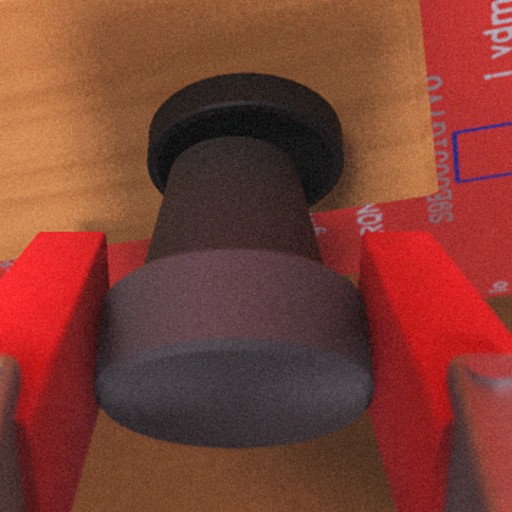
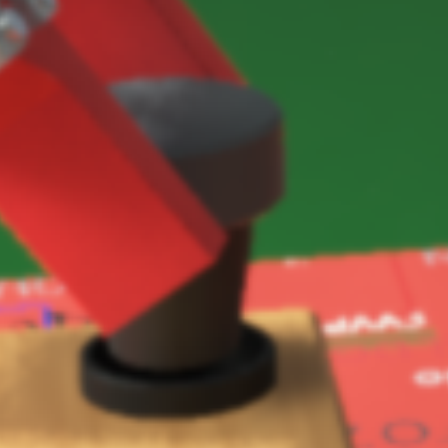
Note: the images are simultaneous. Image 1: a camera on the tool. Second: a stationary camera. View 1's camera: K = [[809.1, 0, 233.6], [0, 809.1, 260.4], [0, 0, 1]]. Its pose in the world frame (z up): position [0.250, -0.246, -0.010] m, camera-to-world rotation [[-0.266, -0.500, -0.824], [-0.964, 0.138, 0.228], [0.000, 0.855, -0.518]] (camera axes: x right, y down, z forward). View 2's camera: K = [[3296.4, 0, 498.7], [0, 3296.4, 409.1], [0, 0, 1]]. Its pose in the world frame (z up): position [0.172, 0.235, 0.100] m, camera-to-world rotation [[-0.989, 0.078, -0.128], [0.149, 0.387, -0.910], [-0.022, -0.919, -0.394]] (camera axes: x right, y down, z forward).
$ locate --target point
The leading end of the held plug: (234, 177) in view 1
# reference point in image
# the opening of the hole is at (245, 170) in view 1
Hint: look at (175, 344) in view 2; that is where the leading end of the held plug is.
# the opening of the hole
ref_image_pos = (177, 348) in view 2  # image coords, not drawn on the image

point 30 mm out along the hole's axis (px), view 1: (247, 352)
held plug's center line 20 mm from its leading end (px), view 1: (234, 295)
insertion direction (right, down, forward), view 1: [0.00, -0.86, 0.52]
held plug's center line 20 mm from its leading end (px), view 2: (166, 217)
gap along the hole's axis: 1.3 mm
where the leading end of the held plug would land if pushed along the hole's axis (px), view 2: (175, 352)
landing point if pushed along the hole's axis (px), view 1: (234, 170)
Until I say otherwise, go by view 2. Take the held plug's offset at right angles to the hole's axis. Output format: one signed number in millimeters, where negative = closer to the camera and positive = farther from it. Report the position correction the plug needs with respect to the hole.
1.7
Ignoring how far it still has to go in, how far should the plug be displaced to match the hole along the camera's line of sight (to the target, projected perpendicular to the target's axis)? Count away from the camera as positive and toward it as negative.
+1.7 mm
